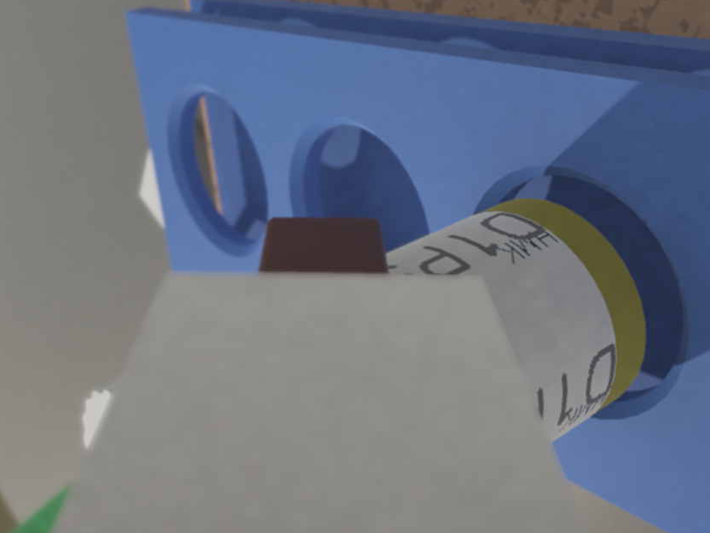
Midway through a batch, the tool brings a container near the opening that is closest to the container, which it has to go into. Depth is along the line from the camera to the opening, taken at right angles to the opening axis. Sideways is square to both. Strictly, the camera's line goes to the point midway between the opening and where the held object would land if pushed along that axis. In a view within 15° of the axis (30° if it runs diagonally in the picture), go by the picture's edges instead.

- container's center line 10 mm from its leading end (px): x=510, y=324
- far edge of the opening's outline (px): x=496, y=333

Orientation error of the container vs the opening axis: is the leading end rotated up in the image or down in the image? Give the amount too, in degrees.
0.0°
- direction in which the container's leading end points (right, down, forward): [0.78, -0.33, 0.52]
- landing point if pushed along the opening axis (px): x=565, y=295
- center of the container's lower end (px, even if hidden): x=556, y=299

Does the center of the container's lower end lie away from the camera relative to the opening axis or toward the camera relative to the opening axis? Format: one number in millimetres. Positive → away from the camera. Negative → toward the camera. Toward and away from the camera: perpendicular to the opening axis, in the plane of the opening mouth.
0
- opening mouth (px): x=565, y=295
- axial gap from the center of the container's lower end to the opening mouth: 2 mm
